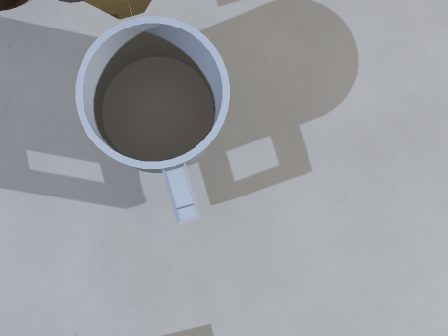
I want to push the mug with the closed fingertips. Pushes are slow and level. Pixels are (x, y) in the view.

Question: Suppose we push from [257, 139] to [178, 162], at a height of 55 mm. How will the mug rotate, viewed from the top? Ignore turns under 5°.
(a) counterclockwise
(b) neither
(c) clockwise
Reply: c
